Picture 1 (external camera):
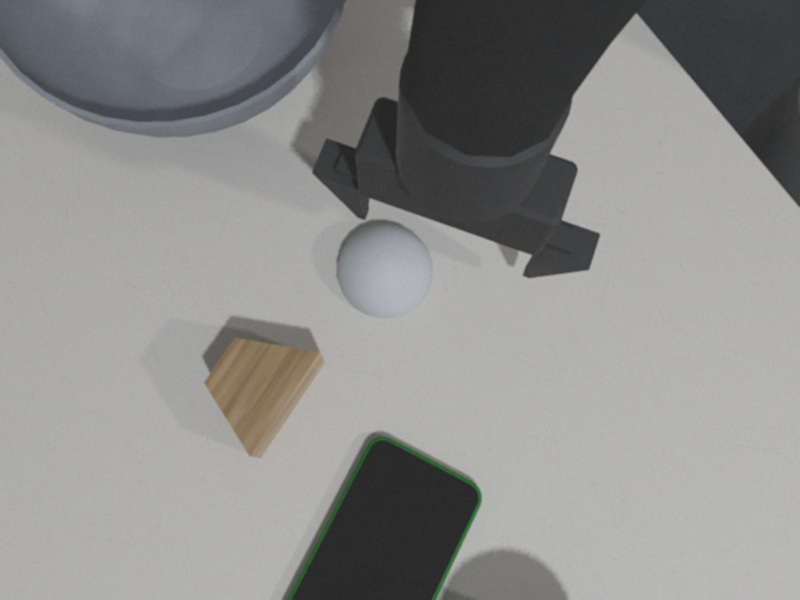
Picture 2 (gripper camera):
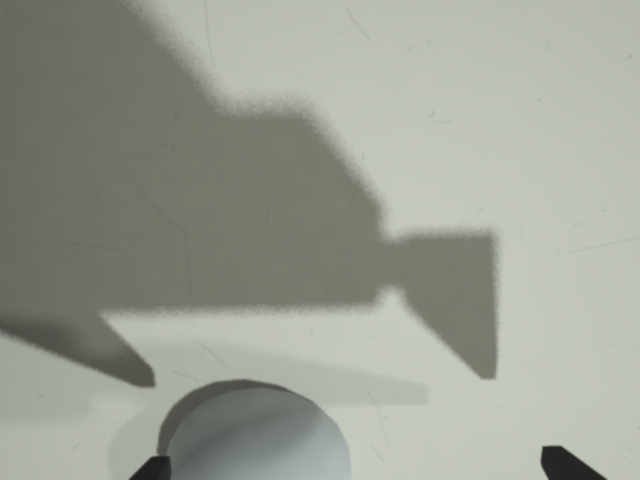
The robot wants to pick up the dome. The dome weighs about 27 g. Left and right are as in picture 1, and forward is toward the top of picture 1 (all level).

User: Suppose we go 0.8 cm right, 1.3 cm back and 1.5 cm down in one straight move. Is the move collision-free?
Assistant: No
